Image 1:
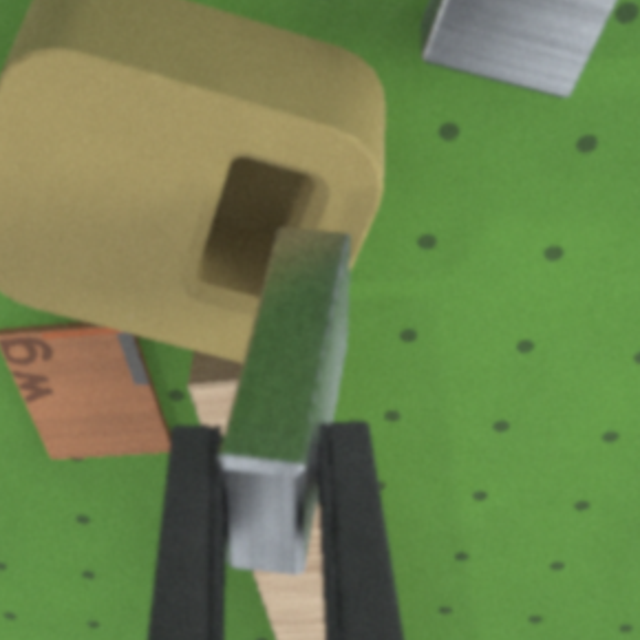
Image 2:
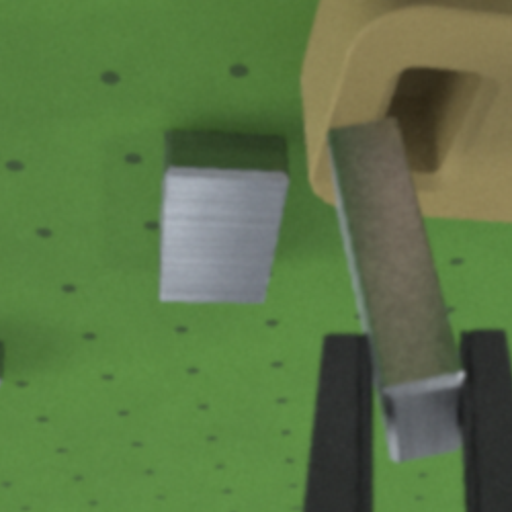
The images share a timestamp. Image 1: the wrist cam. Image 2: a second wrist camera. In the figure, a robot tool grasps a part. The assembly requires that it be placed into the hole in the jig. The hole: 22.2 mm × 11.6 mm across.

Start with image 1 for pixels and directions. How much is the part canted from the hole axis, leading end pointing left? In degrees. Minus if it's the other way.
-5.2
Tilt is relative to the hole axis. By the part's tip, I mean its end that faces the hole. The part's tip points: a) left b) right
b
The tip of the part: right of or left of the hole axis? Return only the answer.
Right
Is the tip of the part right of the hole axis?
Yes
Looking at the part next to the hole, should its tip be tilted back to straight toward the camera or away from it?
Its tip should be tilted back away from the camera.
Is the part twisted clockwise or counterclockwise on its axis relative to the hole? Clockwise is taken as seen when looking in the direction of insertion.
Counterclockwise
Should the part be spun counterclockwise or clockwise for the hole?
Clockwise
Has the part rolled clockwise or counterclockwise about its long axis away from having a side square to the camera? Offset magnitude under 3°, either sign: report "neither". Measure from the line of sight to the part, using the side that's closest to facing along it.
Counterclockwise
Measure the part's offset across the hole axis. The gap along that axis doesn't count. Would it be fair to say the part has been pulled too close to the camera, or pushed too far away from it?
pushed
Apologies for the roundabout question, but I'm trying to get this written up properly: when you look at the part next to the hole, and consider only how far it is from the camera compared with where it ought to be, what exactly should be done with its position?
Move it closer to the camera
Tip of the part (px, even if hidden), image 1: (314, 285)
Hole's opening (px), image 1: (252, 240)
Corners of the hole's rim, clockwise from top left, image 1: (231, 161), (318, 186), (270, 310), (191, 289)
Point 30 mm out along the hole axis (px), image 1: (229, 397)
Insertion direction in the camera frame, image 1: [0.09, -0.75, 0.65]
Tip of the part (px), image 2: (365, 166)
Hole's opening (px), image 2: (424, 134)
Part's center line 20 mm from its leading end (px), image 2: (393, 286)
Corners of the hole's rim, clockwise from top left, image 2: (405, 75), (488, 84), (439, 184), (366, 179)
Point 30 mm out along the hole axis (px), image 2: (450, 316)
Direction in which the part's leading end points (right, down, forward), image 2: [-0.20, -0.86, 0.47]
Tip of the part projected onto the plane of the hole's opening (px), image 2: (361, 130)
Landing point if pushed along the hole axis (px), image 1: (316, 255)
